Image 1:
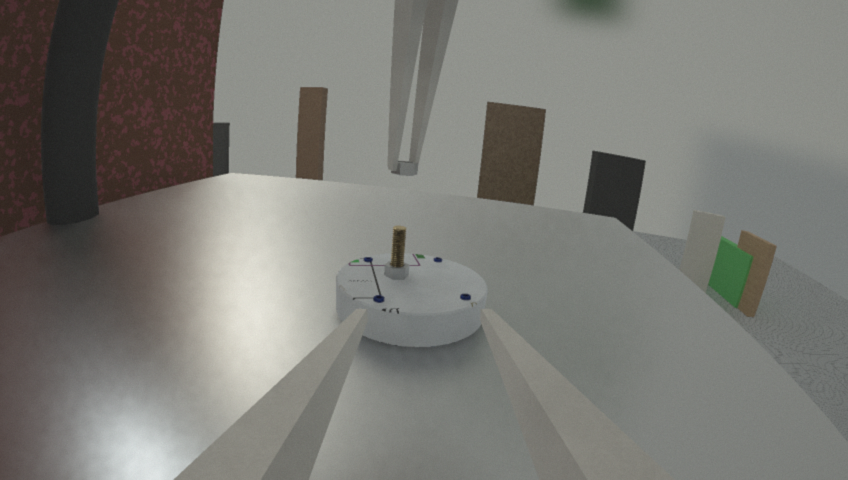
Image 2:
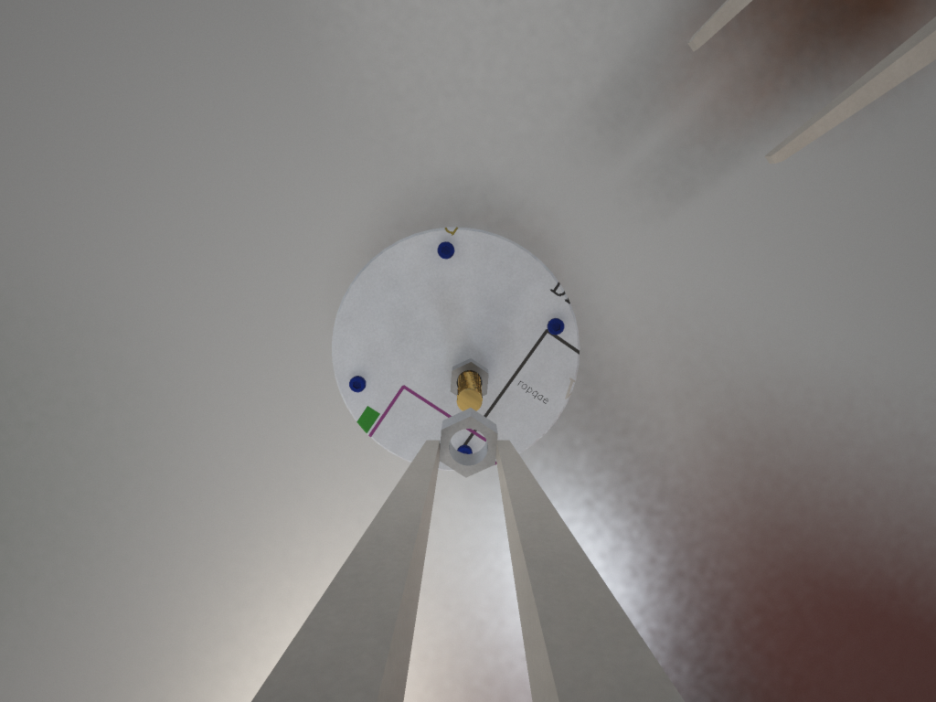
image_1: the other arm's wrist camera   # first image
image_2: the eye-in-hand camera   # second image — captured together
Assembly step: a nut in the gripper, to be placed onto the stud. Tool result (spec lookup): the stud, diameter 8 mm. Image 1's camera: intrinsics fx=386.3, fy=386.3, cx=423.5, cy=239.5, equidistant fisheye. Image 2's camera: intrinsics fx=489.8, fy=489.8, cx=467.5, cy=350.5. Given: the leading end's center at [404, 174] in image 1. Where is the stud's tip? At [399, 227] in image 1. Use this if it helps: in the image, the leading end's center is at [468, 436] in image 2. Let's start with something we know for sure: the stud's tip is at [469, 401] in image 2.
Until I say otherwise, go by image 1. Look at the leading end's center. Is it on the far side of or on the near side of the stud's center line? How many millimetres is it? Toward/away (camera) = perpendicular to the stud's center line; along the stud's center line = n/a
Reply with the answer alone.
Far side, 0.3 mm
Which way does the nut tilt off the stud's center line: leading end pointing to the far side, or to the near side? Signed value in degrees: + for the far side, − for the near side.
0
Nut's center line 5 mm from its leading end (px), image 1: [405, 165]
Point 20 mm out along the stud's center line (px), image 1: [402, 192]
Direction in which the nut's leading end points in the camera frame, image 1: [-0.09, 0.95, 0.29]
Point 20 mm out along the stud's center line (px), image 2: [469, 422]
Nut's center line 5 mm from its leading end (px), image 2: [468, 444]
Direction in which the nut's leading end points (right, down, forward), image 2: [0.00, -0.18, 0.98]
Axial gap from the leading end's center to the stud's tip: 30.3 mm
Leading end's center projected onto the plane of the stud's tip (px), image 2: [468, 401]
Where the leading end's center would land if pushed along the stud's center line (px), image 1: [400, 227]
